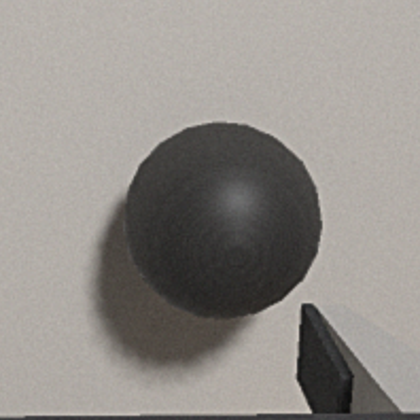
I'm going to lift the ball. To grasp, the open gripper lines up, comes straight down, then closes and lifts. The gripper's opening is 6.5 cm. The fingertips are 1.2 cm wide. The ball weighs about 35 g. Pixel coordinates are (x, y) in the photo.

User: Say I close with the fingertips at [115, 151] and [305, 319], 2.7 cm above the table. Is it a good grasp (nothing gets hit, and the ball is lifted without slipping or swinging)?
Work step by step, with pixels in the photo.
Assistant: Way in: clear.
The fingers overlap it by 2.1 cm from their tips.
Width at the pads: 4.6 cm
Once gripped, the pads press on it about 10° from head-on.
Weight: about 35 g
Center of mass: [221, 220], 0.4 cm horizontally from the middle of where it's gripped
The pads can hold that.
Answer: Yes
